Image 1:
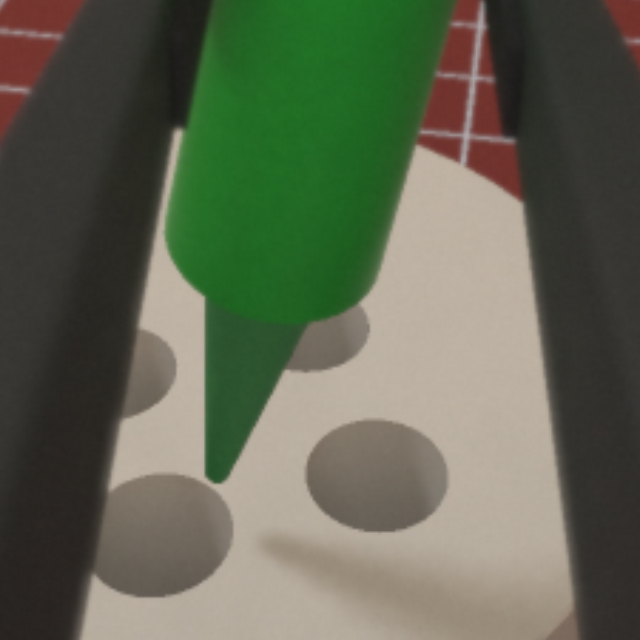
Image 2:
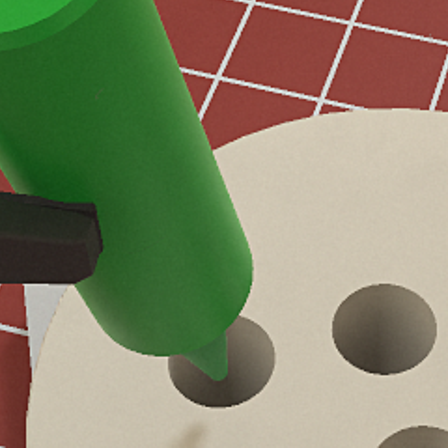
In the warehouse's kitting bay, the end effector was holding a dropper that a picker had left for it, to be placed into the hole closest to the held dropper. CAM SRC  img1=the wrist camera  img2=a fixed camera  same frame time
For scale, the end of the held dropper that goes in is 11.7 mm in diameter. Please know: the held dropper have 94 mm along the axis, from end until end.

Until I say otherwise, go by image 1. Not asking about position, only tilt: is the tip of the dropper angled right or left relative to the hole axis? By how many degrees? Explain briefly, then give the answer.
Tip at (216, 472)
50 mm back along its center line: (320, 44)
If it were straight, that would be at (212, 2)
The difference has a component of 103.9 px right
At about 12.39 px/mm, that's 103.9 / 12.39 = 8.4 mm
Its upper end leans asin(8.4 / 50) = 10° that way, so its tip points left
Final answer: left, 10°
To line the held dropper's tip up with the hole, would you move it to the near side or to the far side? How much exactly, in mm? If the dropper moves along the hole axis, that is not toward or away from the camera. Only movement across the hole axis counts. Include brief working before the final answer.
Image 1: tip at (216, 472), hole at (158, 532)
Image 2: tip at (218, 371), hole at (221, 359)
Let g be the gap along the axis, d the offset away from image 1's camera, and s the offset to the right in image 1
s ≈ 5.6 mm
In image 1 it looks 4.6 mm out along the axis: 0.68 g + 0.73 d - 0.02 s = 4.6
In image 2 it looks -0.6 mm across the axis (right is positive): 0.99 d - 0.17 s = -0.6
Solving: g = 6.5 mm, d = 0.4 mm
Final answer: near side, 0.4 mm
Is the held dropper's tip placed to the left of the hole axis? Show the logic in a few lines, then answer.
Tip at (216, 472), hole at (158, 532)
Gap along the axis ≈ 6.5 mm
Pushed straight in, it lands at (217, 524)
Its miss has a component of 59.6 px right
Scale that way ≈ 10.61 px/mm
Offset = 59.6 / 10.61 = 5.6 mm
Final answer: no
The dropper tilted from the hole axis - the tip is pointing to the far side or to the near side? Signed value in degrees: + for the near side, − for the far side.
-6
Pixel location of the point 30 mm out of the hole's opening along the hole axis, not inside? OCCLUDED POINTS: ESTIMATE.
(150, 273)
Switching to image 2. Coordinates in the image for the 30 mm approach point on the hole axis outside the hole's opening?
(207, 227)
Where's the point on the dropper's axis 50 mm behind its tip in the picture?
(128, 193)
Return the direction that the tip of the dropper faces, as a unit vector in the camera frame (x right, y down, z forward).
[0.09, 0.55, 0.83]
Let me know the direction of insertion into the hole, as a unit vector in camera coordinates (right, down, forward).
[-0.02, 0.69, 0.72]
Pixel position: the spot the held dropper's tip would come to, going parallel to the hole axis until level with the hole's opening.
(221, 397)
